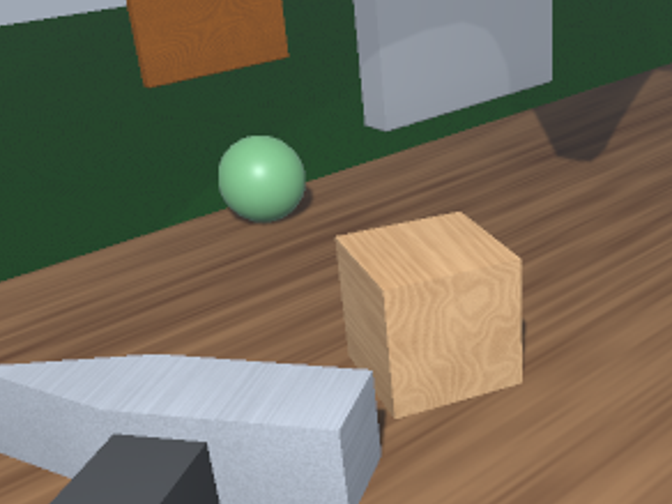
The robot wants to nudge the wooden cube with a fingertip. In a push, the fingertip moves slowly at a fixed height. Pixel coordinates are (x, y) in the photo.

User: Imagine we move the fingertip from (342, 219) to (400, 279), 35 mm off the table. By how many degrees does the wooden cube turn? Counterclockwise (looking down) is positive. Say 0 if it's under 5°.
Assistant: 35
